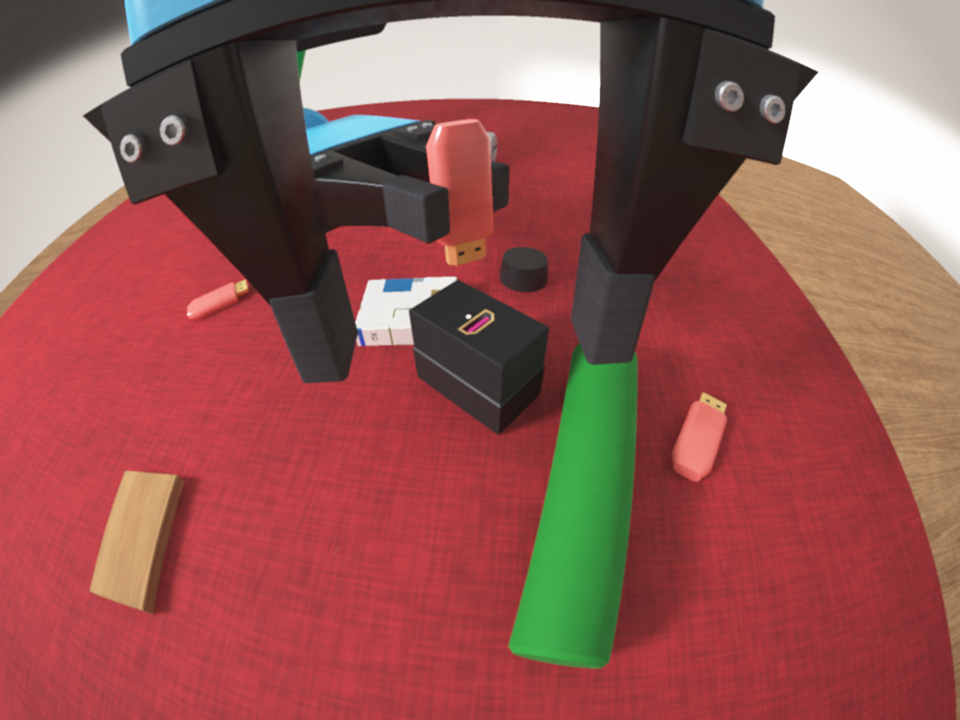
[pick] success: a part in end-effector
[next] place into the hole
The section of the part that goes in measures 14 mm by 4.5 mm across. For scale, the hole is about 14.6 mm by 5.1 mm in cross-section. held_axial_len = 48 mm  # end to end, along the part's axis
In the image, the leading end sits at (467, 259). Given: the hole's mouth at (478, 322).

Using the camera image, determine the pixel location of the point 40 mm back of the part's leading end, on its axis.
(459, 147)

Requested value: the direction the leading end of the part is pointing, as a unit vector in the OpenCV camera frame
[0.05, 0.71, 0.70]

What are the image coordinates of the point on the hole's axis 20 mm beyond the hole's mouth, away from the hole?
(478, 280)

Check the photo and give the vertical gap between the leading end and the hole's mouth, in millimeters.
29.3 mm

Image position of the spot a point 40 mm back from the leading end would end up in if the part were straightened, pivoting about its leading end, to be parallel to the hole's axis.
(465, 148)

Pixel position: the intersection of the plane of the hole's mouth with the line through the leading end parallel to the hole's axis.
(469, 323)

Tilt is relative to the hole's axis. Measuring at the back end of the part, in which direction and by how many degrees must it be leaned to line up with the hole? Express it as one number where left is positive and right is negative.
-3°

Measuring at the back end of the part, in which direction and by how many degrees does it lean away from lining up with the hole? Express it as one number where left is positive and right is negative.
+3°

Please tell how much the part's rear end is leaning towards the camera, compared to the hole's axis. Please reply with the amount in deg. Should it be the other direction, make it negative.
-2

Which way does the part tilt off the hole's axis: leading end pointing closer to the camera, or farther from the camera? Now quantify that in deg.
Closer, 2°

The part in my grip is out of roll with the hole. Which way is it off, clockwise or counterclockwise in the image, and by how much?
Clockwise, by 22°.

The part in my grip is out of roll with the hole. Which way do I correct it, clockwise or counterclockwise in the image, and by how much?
Counterclockwise, by 22°.
